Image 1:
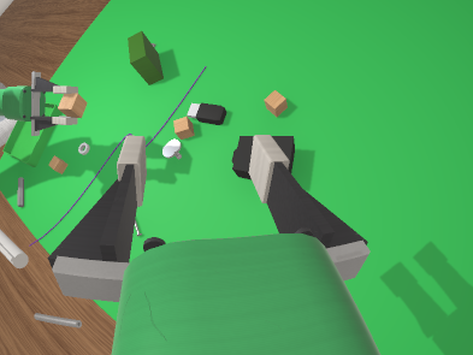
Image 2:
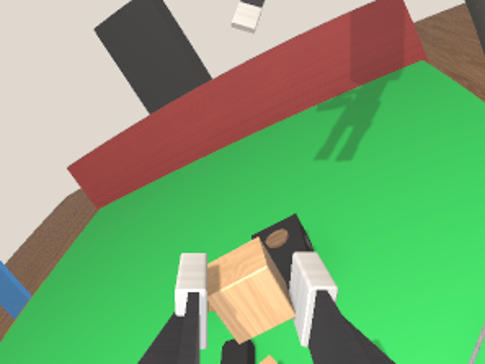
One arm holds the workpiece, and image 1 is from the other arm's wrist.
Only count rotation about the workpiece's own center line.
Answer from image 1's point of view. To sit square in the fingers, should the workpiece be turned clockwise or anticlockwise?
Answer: anticlockwise
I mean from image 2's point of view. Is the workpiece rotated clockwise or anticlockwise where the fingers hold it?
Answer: anticlockwise
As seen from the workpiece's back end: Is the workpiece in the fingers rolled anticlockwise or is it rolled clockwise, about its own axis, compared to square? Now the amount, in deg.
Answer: anticlockwise, 31°
